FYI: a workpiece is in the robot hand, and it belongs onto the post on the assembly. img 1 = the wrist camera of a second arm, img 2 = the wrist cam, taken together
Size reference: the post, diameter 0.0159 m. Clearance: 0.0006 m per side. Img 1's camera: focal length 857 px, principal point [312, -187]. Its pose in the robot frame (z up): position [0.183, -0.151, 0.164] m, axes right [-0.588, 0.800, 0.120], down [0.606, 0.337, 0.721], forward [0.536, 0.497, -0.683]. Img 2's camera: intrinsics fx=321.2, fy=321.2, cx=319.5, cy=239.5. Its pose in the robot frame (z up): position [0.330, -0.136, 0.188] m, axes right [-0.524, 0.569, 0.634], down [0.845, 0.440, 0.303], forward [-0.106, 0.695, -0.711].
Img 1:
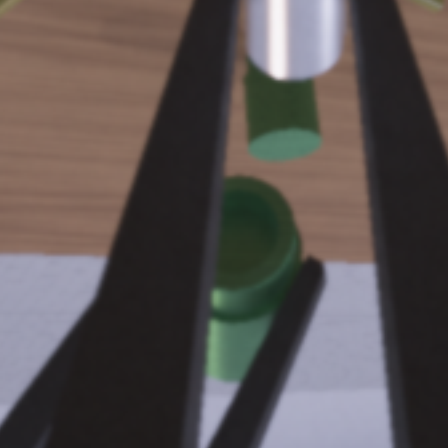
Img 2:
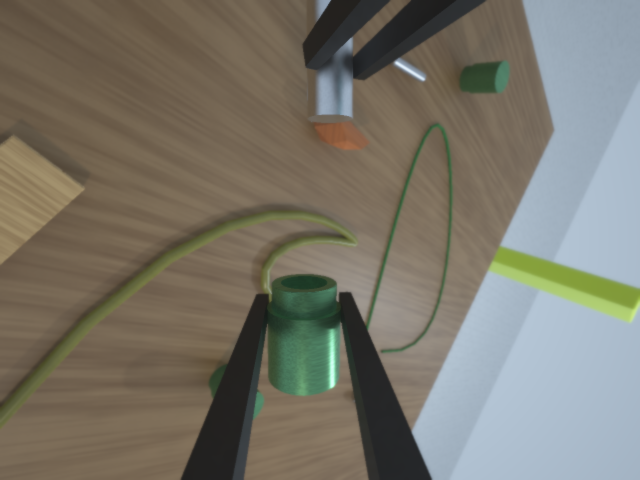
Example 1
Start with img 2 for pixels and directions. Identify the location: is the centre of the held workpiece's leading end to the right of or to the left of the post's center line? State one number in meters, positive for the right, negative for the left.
-0.0094
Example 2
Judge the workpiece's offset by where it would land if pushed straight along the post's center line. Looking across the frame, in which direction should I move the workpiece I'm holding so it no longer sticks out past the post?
To the right.
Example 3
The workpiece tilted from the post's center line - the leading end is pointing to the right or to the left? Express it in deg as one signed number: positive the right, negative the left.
1
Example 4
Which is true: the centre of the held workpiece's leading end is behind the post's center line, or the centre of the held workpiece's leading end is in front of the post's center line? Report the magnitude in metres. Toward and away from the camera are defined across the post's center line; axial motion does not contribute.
0.0071 m in front
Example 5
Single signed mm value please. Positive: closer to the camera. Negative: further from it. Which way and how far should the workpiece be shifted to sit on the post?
-7.1
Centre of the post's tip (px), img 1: [294, 36]
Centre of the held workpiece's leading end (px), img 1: [236, 229]
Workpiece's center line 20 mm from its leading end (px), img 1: [237, 279]
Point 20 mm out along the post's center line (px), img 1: [295, 111]
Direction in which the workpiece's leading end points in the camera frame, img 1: [0.03, -0.81, -0.59]
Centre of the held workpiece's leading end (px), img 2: [304, 282]
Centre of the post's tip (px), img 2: [329, 118]
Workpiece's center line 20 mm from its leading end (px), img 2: [304, 333]
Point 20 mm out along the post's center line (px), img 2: [329, 176]
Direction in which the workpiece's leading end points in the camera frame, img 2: [0.01, -0.99, -0.16]
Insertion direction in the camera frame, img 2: [0.00, -0.98, -0.18]
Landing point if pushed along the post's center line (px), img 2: [302, 114]
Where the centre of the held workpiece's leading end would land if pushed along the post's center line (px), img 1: [220, 41]
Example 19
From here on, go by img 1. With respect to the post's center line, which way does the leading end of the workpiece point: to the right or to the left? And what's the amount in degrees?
1° right
